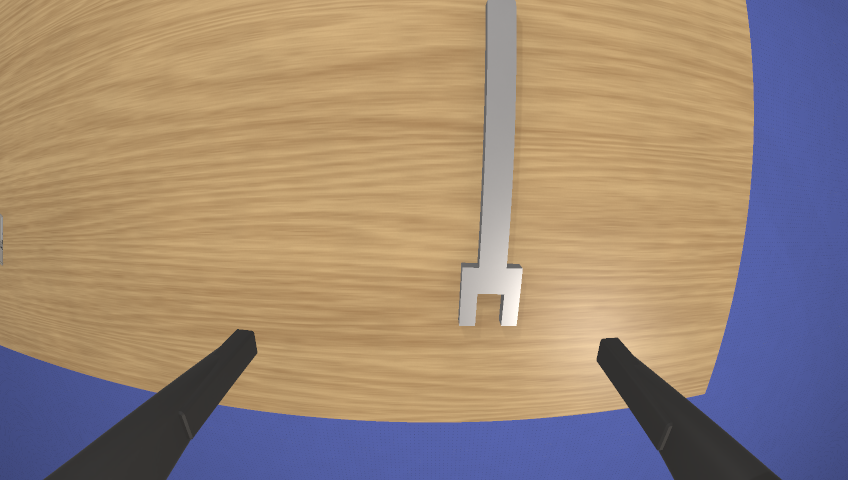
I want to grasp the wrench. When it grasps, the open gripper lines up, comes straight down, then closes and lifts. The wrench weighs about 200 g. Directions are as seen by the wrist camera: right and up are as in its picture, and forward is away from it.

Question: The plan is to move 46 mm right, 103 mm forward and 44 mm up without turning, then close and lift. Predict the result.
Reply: It's held firmly, and lifts cleanly.
